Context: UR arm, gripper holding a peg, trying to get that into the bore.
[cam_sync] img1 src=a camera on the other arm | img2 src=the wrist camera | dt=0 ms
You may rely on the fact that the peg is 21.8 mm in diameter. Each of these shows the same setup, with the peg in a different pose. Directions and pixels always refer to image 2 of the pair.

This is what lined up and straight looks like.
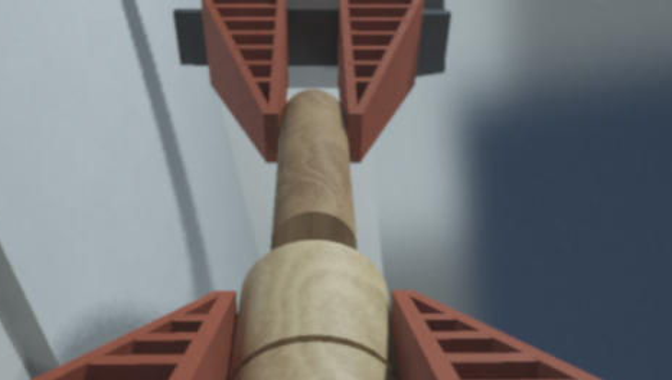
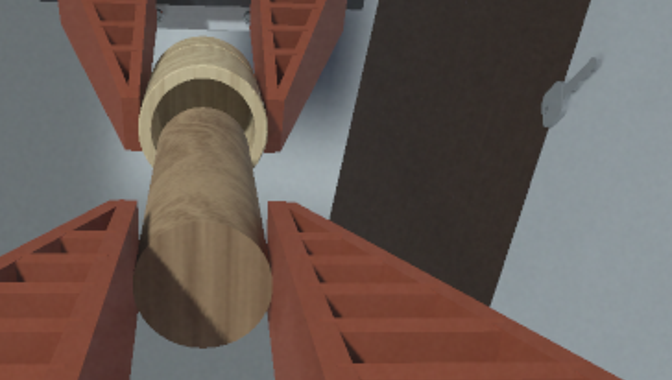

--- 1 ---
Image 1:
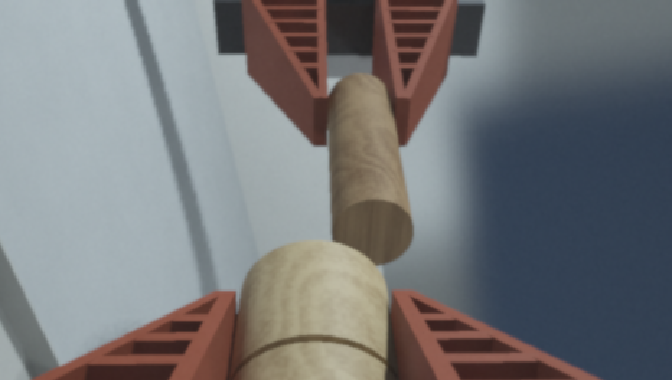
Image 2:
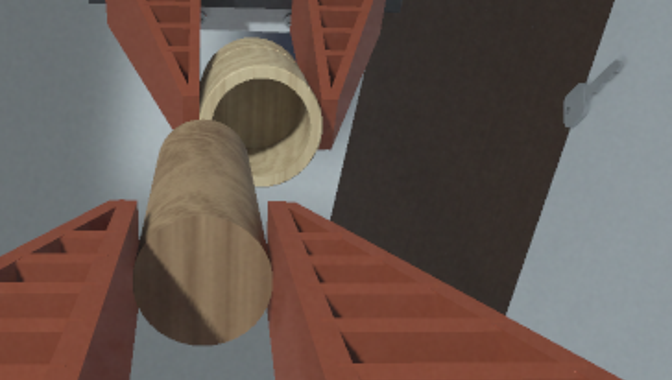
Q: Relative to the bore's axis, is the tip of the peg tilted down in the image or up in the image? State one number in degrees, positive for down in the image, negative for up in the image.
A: 3
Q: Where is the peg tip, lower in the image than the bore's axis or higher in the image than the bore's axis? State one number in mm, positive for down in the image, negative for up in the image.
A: 1.0
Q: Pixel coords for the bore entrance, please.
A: [261, 128]
